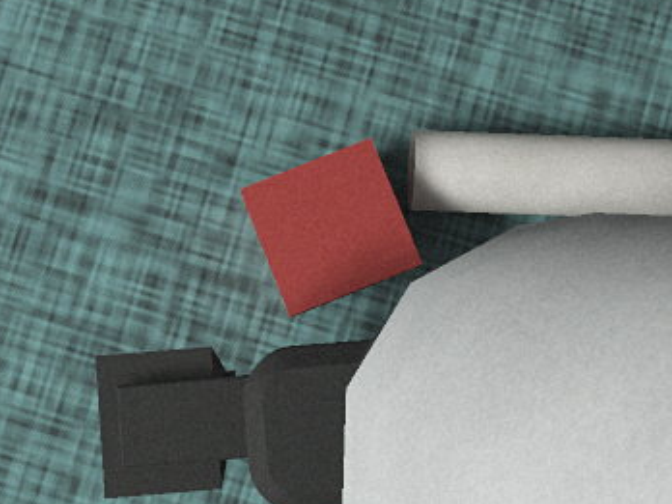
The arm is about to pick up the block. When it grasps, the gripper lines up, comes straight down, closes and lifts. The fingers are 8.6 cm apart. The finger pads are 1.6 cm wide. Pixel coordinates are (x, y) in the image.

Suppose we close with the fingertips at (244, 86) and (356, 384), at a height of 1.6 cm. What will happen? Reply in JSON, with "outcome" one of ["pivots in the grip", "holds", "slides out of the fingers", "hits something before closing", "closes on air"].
{"outcome": "holds"}
